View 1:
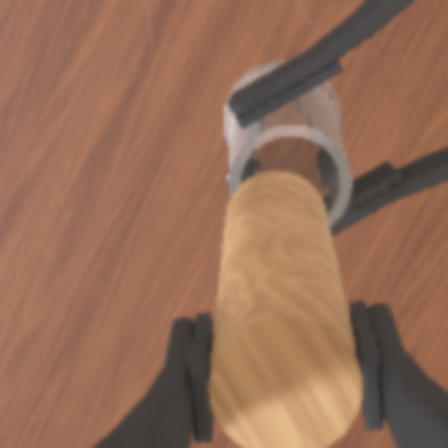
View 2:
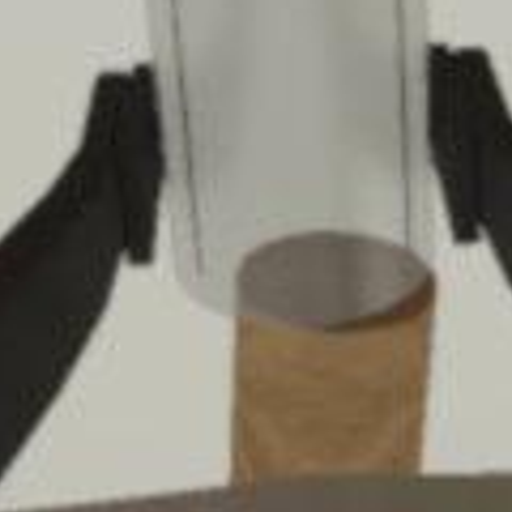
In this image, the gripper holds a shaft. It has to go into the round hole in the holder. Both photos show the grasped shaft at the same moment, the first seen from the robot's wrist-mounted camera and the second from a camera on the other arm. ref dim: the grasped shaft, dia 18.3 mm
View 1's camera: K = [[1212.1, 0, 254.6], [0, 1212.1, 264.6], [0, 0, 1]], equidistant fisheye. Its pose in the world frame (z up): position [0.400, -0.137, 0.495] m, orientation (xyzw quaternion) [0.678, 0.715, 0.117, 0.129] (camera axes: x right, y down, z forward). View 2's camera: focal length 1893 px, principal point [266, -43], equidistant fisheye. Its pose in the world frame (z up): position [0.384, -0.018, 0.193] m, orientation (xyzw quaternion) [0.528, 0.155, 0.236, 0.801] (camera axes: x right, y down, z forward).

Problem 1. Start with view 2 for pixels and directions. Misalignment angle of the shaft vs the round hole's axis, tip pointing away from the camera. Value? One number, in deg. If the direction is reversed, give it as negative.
2
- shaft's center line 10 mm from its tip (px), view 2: [331, 371]
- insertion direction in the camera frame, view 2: [-0.07, -0.92, -0.39]
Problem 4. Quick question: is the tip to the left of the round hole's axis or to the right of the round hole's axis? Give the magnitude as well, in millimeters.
3 mm right
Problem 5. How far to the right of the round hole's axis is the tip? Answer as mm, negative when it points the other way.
3
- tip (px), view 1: [276, 220]
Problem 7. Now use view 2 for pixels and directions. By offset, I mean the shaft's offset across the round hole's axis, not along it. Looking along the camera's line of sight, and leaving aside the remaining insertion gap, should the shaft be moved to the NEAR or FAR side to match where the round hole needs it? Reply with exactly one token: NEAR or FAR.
NEAR
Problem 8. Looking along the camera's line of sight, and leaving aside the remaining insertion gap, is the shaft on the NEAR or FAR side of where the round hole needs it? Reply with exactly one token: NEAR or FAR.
FAR
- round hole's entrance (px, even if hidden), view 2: [303, 253]
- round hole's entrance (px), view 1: [290, 184]
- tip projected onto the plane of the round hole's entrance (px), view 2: [333, 222]
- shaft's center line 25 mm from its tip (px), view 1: [278, 259]
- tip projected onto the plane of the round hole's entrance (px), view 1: [275, 208]
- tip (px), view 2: [337, 279]
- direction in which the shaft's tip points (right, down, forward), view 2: [0.04, -0.94, -0.35]
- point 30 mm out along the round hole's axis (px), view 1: [297, 245]
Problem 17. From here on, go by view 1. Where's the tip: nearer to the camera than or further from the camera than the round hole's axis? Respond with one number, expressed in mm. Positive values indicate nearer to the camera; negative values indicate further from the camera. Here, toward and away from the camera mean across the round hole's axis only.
-4
